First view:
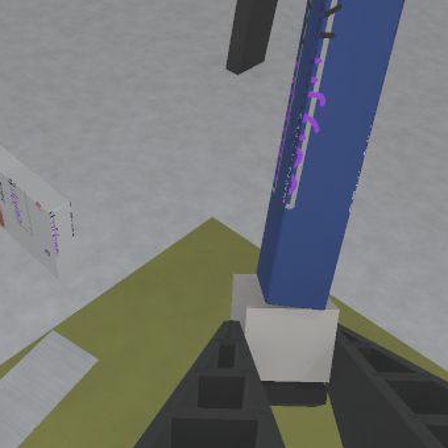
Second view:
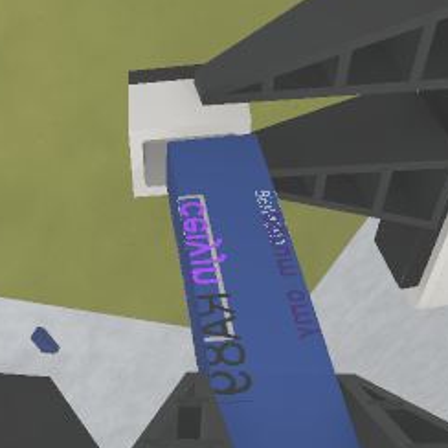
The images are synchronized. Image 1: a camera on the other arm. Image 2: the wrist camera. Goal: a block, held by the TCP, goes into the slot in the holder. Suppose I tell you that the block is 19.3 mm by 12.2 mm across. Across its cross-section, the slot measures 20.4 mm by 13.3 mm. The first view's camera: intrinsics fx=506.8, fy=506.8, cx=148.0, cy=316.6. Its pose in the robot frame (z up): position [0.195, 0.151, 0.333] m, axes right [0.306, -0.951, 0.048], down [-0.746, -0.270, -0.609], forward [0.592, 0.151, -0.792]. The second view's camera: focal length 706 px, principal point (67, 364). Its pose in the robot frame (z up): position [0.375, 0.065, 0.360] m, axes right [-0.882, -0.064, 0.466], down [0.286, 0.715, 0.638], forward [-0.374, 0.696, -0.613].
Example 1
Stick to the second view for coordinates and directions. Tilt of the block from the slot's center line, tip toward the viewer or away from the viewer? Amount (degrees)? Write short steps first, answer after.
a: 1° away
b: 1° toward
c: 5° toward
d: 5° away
Tip at (209, 161)
50 mm back along its center line: (250, 324)
If it were straight, that would be at (228, 342)
The difference has a component of 13.6 px toward the viewer
At about 3.32 px/mm, that's 13.6 / 3.32 = 4.1 mm
Its rear end leans asin(4.1 / 50) = 5° that way, so its tip points away from the viewer
Answer: d
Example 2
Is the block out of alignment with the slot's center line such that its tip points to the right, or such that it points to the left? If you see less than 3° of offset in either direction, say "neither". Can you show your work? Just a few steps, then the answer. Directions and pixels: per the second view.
Tip at (209, 161)
50 mm back along its center line: (250, 324)
If it were straight, that would be at (228, 342)
The difference has a component of 22.8 px to the right
At about 5.72 px/mm, that's 22.8 / 5.72 = 4.0 mm
Its rear end leans asin(4.0 / 50) = 5° that way, so its tip points to the left
Answer: Left
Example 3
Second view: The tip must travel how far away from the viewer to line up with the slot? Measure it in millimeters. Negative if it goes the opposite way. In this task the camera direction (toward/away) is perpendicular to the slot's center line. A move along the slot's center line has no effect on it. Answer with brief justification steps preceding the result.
The second view: tip at (209, 161), slot at (189, 161)
The first view: tip at (287, 290), slot at (280, 289)
Let g be the gap along the axis, d the offset away from the second view's camera, and s the offset to the right in the second view
s ≈ 4.5 mm
In the second view it looks 0.6 mm out along the axis: 0.64 g + 0.77 d - 0.02 s = 0.6
In the first view it looks 0.0 mm out along the axis: 0.96 g - 0.09 d - 0.28 s = 0.0
Solving: g = 1.3 mm, d = -0.2 mm
Answer: 0.2
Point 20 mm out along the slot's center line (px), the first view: (289, 201)
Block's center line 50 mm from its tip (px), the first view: (344, 31)
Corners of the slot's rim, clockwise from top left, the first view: (245, 276), (299, 277), (322, 304), (258, 303)
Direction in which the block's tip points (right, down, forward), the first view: [-0.09, 0.90, 0.42]
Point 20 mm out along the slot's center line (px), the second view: (193, 224)
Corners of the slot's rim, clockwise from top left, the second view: (142, 140), (237, 132), (233, 180), (145, 187)
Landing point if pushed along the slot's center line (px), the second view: (209, 157)
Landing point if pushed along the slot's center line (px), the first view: (287, 295)
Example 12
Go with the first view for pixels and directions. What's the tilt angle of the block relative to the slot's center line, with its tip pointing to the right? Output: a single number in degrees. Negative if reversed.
-6
